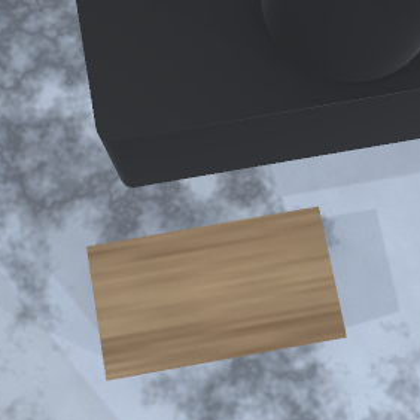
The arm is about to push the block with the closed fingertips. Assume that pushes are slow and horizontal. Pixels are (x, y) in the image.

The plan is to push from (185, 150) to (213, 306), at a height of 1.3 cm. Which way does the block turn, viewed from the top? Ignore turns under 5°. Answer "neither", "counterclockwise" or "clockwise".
neither
